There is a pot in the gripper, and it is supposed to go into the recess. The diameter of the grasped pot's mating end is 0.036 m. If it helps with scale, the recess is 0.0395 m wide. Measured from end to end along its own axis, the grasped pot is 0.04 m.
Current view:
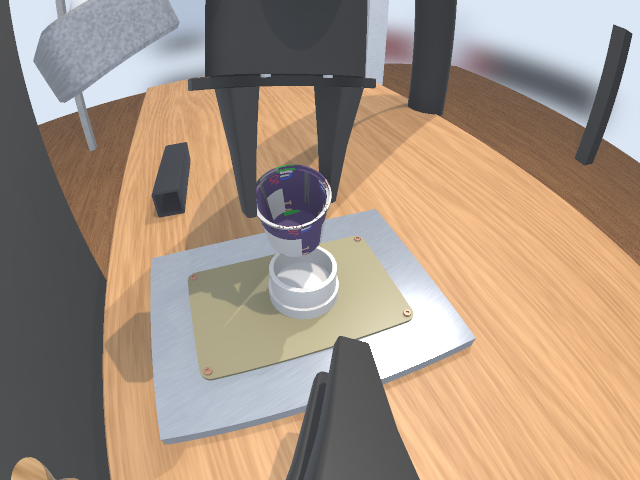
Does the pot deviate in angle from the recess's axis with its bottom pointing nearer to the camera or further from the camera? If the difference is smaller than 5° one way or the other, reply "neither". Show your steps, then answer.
If it were straight, the pot would be seen about 50° from end-on
It's seen about 32° from end-on
Its top leans 50 - 32 = 18° nearer to the camera, so its bottom points further from the camera
Answer: Further
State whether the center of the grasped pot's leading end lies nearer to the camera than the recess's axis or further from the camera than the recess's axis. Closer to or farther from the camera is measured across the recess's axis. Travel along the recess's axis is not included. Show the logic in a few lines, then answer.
Bottom at [295, 232], recess at [302, 265]
Gap along the axis ≈ 21.2 mm
Pushed straight in, it lands at [296, 255]
Its miss has a component of 10.3 px further from the camera
Scale that way ≈ 1.04 px/mm
Offset = 10.3 / 1.04 = 9.9 mm
Answer: Further
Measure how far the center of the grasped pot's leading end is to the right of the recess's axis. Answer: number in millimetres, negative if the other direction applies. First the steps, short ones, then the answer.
Bottom at [295, 232], recess at [302, 265]
Gap along the axis ≈ 21.2 mm
Pushed straight in, it lands at [296, 255]
Its miss has a component of 6.2 px to the left
Scale that way ≈ 1.48 px/mm
Offset = 6.2 / 1.48 = 4.2 mm
Answer: -4.2
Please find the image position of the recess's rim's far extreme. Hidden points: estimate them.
[302, 246]
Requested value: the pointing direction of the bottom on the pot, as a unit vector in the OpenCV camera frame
[0.00, 0.50, 0.87]
